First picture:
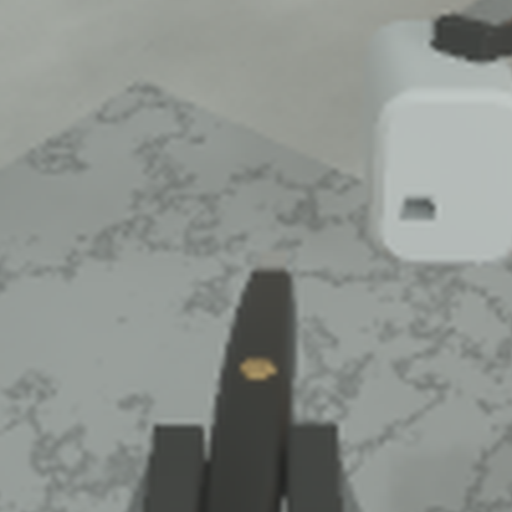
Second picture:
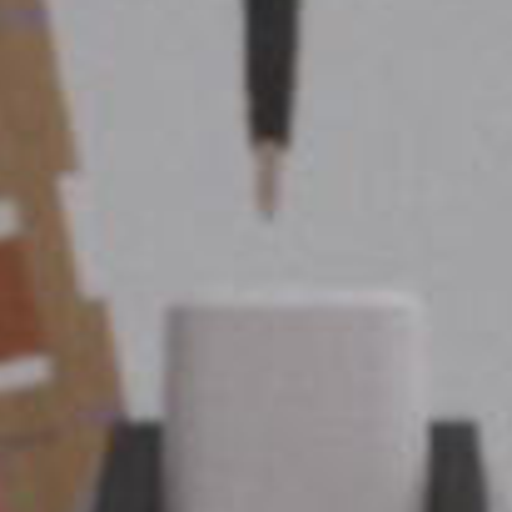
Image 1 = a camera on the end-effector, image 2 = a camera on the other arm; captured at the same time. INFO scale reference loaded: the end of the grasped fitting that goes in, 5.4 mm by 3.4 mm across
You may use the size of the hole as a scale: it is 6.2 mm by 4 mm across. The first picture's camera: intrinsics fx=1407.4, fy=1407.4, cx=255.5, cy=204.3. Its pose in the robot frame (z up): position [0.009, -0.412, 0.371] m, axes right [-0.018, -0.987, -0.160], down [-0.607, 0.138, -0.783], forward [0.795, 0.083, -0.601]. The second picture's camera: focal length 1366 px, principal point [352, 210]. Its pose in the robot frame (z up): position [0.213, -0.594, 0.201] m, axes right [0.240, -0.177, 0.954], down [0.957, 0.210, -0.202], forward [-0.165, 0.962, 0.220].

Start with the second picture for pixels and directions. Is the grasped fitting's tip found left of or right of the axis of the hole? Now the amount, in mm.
0 mm

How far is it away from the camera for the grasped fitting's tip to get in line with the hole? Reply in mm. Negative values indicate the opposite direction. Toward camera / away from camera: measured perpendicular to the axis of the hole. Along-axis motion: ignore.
-24

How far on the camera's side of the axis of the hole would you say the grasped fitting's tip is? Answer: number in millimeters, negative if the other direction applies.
-24

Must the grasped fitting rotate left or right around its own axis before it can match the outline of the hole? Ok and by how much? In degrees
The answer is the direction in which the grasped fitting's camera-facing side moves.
Unclear from this view: probably between 19° left and 18° right. A closer look or another angle would help.

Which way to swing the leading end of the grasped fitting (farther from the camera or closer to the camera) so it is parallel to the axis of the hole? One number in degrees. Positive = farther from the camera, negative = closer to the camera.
3

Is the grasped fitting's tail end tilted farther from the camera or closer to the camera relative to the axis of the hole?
Farther
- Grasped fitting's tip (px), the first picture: [274, 255]
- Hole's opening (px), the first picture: [418, 208]
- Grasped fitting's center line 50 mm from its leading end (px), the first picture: [252, 428]
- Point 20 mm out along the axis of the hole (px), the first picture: [429, 260]
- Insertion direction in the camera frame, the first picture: [0.02, -0.40, 0.92]
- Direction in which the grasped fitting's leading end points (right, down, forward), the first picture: [0.07, -0.39, 0.92]
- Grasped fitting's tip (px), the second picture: [268, 218]
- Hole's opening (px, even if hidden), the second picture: [264, 310]
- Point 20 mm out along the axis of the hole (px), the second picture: [266, 159]
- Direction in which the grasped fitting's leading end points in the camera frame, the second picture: [0.00, 0.97, -0.26]
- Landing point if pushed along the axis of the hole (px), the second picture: [266, 334]
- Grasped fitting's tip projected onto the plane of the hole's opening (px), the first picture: [275, 211]
